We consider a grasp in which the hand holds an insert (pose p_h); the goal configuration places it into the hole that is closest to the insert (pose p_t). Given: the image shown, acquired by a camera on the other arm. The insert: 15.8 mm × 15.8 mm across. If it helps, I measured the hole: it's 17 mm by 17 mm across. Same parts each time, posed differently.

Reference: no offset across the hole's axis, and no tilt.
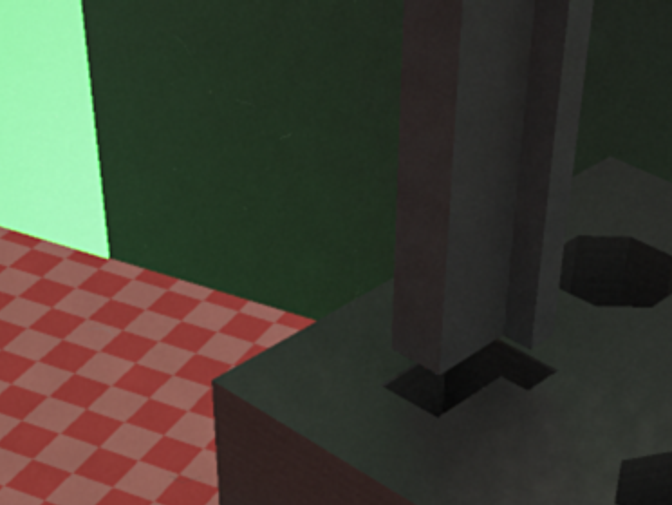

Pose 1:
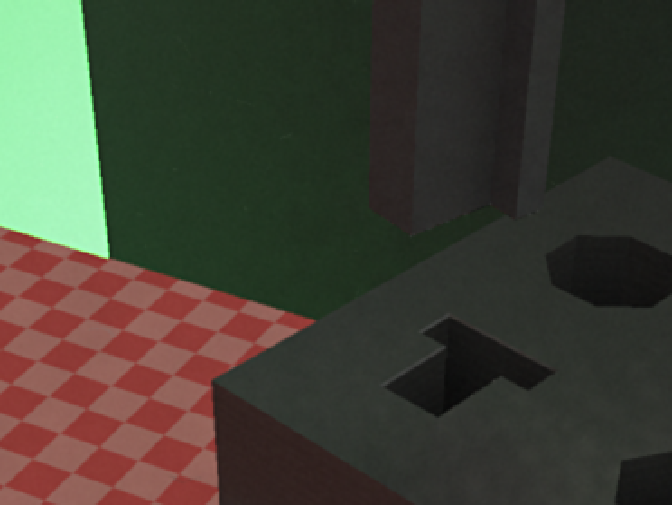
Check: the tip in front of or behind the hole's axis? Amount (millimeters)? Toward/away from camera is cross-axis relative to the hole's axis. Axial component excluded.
2 mm behind
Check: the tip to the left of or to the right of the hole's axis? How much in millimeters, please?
3 mm left
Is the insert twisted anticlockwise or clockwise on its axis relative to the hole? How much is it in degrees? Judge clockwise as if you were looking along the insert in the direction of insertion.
8° clockwise
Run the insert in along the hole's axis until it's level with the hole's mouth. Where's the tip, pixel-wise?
(434,357)
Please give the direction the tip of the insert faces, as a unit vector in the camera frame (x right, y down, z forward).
[-0.06, 0.74, 0.67]

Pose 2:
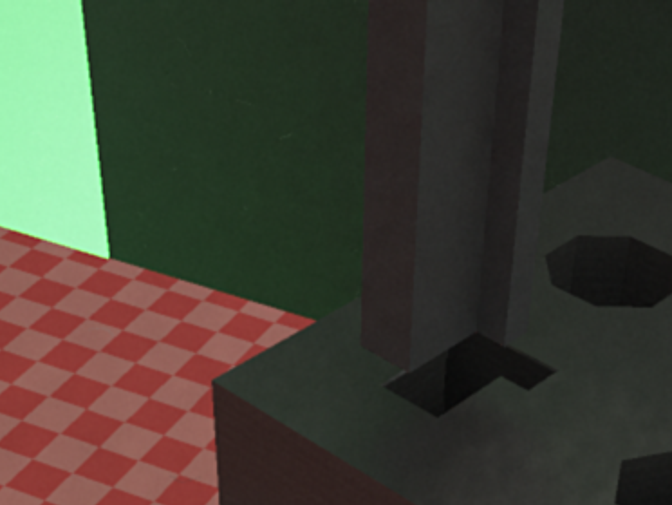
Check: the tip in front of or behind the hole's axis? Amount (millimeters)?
4 mm in front
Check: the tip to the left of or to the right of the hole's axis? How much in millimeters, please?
3 mm left
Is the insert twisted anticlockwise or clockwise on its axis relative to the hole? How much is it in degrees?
0°
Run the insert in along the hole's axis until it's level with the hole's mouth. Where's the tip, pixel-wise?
(427,387)
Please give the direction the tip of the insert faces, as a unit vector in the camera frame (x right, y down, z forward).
[-0.06, 0.74, 0.67]

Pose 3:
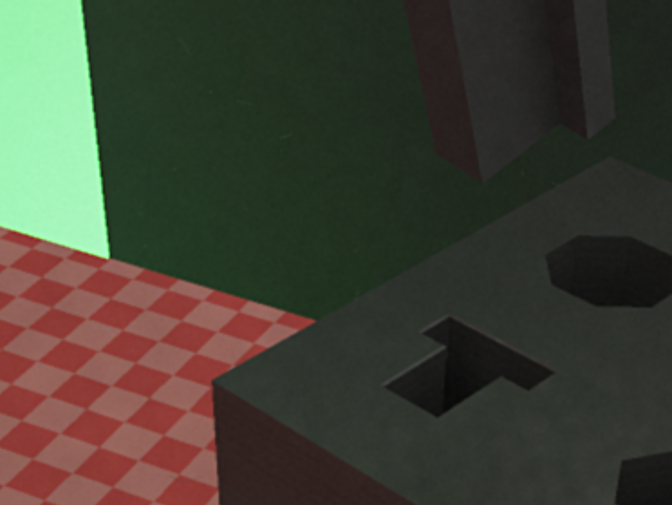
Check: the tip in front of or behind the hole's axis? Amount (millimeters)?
3 mm behind
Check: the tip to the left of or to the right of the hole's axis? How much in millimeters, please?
4 mm right
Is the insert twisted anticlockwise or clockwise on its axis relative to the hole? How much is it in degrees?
7° clockwise
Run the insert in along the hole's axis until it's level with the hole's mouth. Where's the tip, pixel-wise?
(491,359)
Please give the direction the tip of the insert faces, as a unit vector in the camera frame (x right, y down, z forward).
[0.15, 0.55, 0.82]

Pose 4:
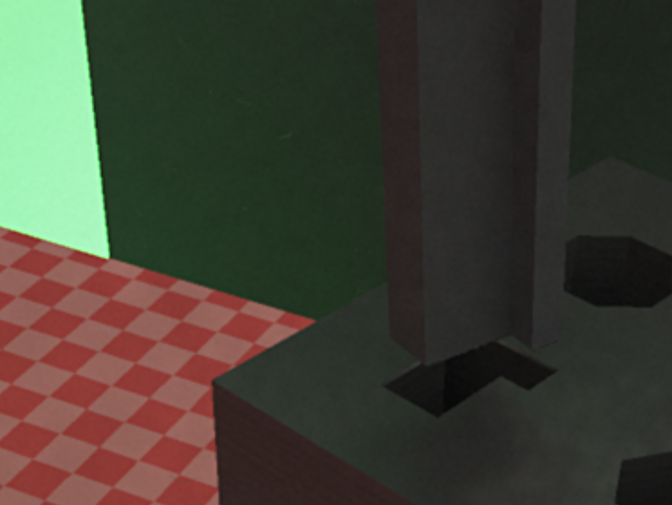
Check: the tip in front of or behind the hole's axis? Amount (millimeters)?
4 mm in front
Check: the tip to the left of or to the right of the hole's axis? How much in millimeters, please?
1 mm right
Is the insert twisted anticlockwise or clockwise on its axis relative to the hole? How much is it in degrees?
15° clockwise
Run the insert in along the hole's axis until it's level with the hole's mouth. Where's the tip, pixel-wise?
(460,390)
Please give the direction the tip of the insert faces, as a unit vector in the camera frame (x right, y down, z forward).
[0.01, 0.78, 0.63]

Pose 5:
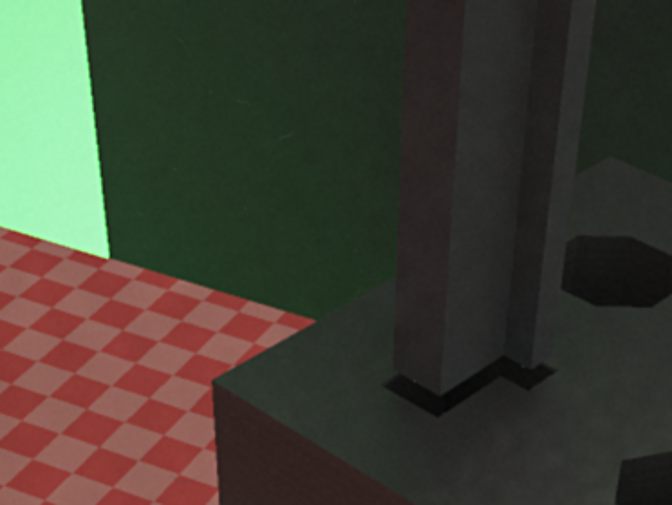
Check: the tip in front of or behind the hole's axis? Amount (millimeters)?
0 mm
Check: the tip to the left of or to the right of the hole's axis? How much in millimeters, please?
0 mm
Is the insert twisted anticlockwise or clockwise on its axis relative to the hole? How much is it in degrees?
0°
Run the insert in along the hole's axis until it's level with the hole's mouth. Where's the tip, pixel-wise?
(458,370)
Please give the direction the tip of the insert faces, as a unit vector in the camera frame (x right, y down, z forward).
[-0.06, 0.74, 0.67]

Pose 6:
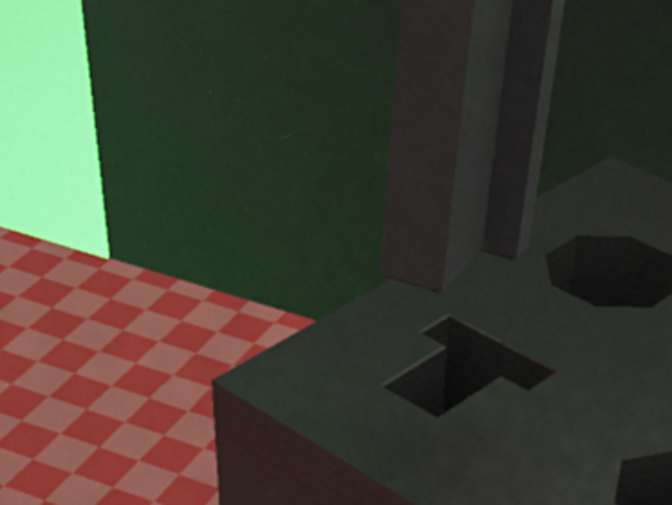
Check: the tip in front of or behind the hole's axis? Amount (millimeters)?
2 mm in front
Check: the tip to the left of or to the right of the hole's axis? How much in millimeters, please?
3 mm left
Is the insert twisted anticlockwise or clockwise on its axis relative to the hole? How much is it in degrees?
18° anticlockwise
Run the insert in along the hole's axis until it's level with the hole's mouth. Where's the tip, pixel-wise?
(431,378)
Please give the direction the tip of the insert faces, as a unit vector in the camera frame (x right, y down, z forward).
[-0.10, 0.78, 0.62]

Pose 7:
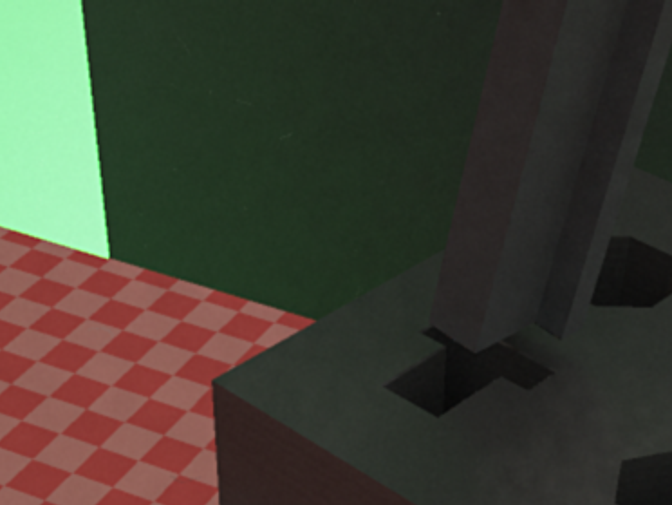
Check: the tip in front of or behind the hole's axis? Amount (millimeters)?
5 mm behind
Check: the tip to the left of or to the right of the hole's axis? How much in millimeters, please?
4 mm right
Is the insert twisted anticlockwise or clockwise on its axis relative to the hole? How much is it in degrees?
0°
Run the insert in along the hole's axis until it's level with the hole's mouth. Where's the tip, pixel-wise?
(489,349)
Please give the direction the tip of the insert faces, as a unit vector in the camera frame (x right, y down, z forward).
[-0.20, 0.73, 0.65]
